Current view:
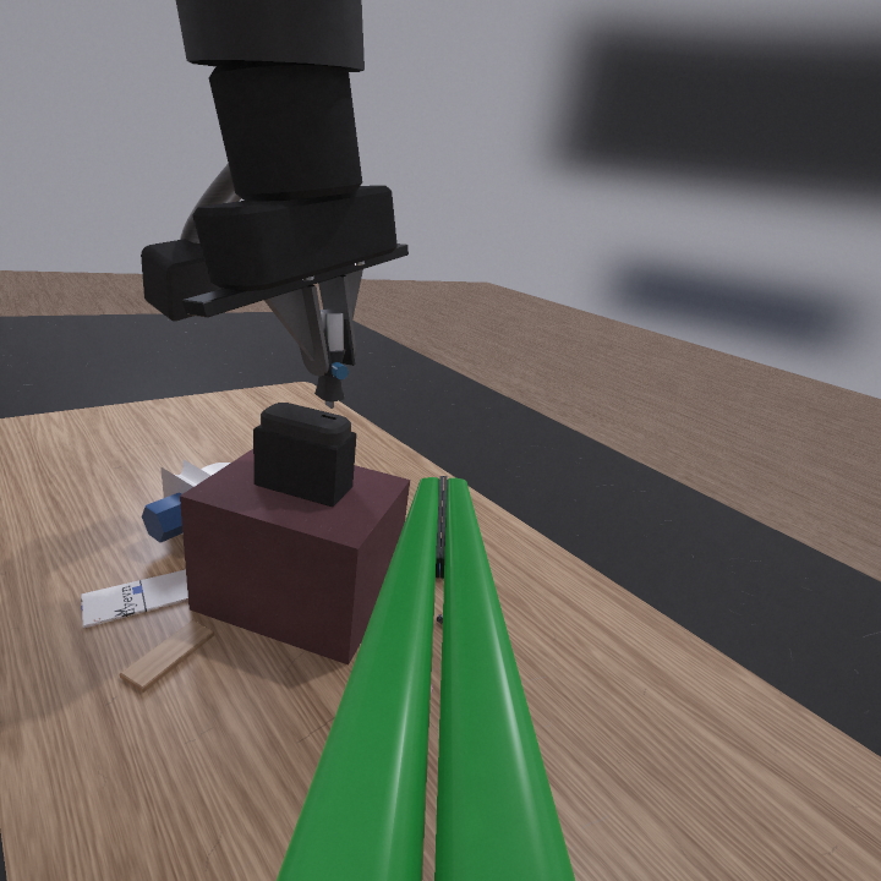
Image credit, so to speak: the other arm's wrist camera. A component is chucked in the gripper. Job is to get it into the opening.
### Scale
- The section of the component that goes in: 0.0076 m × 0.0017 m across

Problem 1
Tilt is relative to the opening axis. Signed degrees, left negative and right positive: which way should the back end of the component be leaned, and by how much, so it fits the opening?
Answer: +2.2°
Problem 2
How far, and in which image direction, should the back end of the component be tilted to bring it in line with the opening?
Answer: 2.2° to the right
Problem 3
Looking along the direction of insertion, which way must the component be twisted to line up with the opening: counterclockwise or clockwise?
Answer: counterclockwise
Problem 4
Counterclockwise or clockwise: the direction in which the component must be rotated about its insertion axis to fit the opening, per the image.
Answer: counterclockwise
